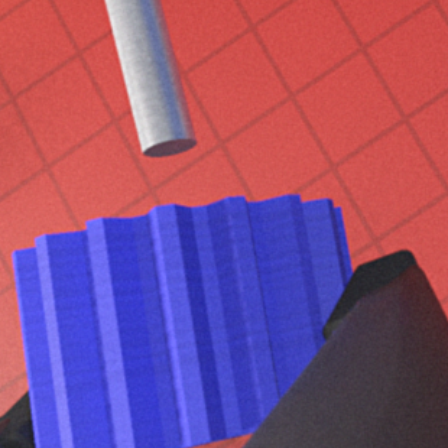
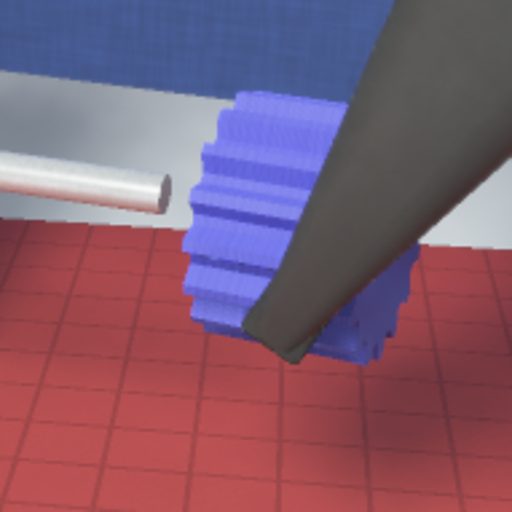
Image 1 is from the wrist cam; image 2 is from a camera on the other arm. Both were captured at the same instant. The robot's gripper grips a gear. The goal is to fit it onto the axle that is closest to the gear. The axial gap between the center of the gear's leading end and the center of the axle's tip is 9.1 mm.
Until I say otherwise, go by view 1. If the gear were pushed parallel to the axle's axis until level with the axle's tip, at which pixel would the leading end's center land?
[165, 152]
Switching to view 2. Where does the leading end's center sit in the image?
[230, 211]
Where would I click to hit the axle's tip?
[165, 194]
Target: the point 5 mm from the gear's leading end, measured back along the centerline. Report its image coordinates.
[267, 218]
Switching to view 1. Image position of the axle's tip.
[170, 148]
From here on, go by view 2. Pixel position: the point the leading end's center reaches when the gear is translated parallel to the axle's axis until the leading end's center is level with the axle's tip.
[162, 201]
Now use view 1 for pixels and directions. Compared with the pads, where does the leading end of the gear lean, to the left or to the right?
right
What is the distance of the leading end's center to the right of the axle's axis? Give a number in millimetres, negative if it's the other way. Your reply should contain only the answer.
-1
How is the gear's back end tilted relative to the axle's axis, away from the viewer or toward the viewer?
away
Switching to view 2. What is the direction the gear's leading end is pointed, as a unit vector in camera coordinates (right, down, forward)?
[-0.88, -0.17, 0.44]
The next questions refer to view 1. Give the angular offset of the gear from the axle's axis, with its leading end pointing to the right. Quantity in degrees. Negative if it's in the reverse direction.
4.7
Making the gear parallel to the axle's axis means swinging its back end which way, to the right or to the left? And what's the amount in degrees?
4.7° right
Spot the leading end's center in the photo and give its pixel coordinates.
[185, 234]
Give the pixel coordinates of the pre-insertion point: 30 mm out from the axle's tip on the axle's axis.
[241, 432]
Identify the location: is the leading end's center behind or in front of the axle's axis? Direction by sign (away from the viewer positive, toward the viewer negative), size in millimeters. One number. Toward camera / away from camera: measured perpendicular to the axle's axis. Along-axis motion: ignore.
1
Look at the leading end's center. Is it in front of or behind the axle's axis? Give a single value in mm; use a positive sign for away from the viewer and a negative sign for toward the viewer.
1
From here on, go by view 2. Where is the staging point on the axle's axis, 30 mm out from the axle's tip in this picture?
[397, 228]
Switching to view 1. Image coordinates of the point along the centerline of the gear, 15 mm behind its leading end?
[208, 380]
